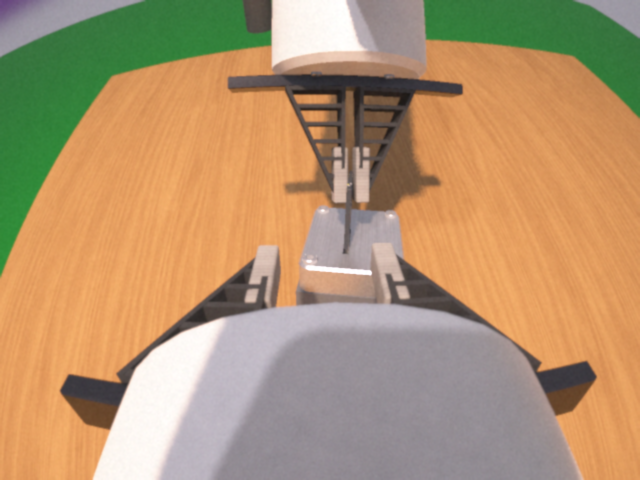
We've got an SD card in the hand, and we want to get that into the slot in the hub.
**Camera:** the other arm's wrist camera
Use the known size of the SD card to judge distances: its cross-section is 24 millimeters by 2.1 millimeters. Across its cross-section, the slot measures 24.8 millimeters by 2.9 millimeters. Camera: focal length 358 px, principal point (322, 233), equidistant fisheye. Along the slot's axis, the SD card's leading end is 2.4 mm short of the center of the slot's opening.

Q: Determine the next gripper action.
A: It's lined up and straight, so push it straight in.
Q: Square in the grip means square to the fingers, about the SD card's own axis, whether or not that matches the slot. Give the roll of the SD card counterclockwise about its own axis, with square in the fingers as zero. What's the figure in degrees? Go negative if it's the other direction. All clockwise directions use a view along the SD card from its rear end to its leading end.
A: -13
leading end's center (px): (347, 236)
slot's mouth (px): (347, 240)
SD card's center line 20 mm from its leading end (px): (349, 201)
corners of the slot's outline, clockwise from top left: (346, 228), (351, 228), (348, 254), (342, 253)
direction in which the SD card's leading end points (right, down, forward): [-0.01, 0.86, 0.52]
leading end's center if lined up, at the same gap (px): (347, 236)
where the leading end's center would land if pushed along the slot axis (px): (347, 240)
